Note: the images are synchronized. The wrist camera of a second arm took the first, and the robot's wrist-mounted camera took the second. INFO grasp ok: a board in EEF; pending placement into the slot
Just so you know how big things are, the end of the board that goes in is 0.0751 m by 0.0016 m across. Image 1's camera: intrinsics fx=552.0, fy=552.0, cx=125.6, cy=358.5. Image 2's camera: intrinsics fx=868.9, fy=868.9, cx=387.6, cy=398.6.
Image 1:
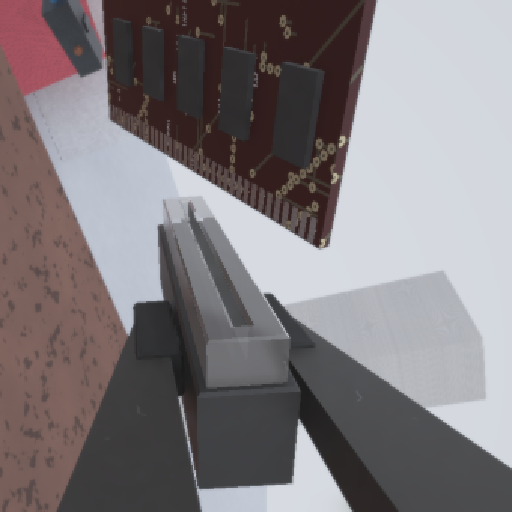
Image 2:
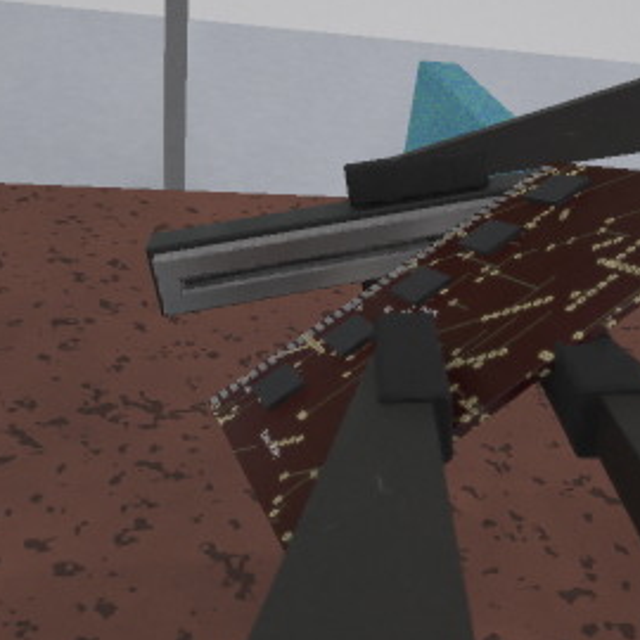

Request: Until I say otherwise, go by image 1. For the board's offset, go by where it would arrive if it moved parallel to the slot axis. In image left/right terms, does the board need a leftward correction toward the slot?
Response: No
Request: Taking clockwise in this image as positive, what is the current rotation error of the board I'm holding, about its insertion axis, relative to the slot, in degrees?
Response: -23°
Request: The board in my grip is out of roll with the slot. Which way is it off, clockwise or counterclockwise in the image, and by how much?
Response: Counterclockwise, by 23°.
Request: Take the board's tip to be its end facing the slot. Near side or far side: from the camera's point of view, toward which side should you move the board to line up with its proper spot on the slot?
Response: Near side
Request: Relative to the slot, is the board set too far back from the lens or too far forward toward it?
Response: Too far back from the lens, 1.3 mm.
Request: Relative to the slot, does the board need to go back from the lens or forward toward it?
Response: Forward toward the lens, 1.3 mm.
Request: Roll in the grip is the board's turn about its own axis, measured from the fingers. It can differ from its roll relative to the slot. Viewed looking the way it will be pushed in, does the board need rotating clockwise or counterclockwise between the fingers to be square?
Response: clockwise
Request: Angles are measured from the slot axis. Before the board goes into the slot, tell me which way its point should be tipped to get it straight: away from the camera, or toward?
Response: Toward
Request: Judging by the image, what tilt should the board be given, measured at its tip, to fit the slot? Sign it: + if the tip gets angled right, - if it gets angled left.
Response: 2°
